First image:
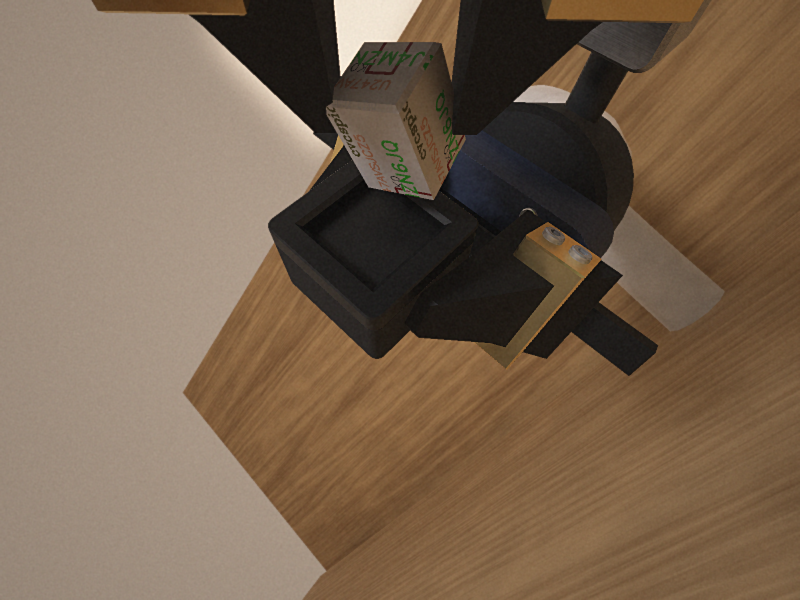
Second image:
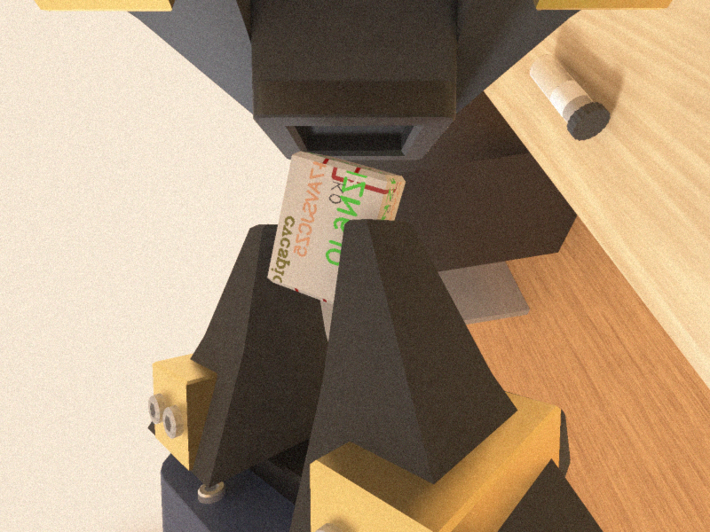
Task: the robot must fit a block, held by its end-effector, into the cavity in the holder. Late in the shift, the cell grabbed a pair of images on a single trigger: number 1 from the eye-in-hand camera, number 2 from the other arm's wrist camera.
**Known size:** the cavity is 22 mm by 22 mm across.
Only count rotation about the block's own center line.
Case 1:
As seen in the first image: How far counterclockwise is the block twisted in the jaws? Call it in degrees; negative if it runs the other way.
-28
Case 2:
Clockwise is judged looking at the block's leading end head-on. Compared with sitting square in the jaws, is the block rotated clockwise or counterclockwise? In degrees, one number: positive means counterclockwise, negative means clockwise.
+28
